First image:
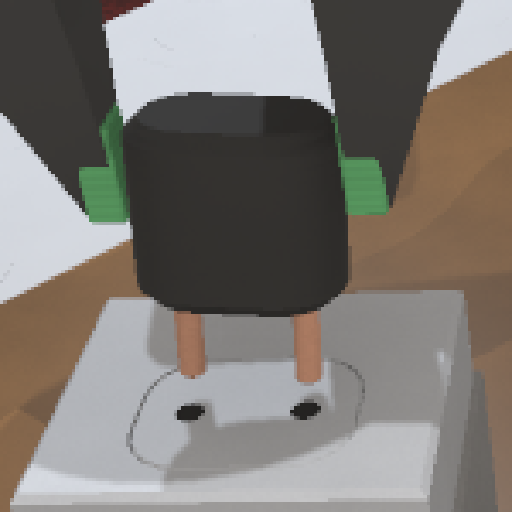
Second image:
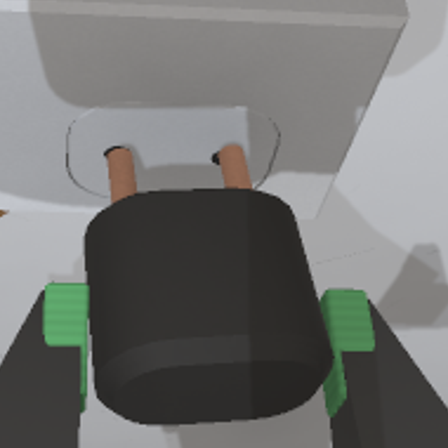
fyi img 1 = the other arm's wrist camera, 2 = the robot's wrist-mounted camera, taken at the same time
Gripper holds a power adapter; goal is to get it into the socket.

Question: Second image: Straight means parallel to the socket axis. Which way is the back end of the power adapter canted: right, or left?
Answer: It's canted right.
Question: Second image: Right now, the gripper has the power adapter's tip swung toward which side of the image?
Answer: Left
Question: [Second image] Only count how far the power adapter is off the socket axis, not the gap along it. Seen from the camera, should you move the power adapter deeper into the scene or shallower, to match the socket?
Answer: Deeper
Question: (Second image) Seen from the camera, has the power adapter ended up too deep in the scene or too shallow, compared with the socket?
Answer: Too shallow
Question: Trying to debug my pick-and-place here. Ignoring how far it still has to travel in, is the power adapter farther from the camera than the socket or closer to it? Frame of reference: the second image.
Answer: Closer
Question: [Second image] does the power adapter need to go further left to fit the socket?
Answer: yes
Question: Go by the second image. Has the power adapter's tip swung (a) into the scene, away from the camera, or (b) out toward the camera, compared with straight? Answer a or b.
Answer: a
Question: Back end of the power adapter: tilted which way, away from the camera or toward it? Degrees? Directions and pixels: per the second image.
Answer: Toward the camera, 6.6°
